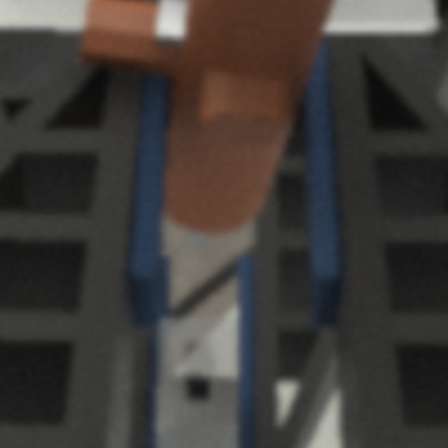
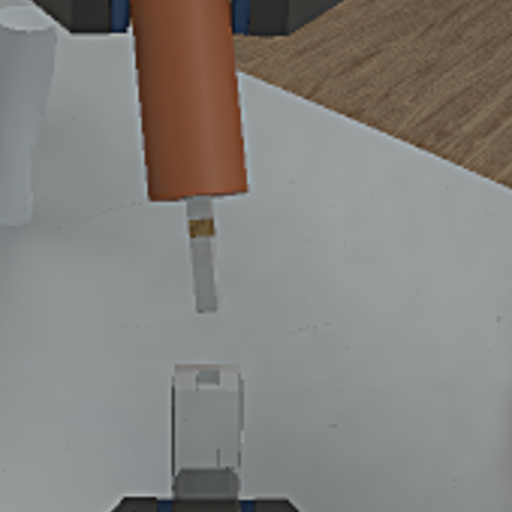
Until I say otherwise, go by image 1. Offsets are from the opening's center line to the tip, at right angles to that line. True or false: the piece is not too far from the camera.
False

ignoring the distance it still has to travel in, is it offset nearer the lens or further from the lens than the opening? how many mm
further from the lens, 13.5 mm

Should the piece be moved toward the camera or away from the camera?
toward the camera

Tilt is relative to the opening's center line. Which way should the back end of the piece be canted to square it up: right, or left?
It should be canted left.

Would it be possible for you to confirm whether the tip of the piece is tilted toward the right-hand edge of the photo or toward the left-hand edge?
It is tilted toward the left-hand edge.

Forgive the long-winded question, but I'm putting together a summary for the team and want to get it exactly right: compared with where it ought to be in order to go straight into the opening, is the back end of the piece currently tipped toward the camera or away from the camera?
Toward
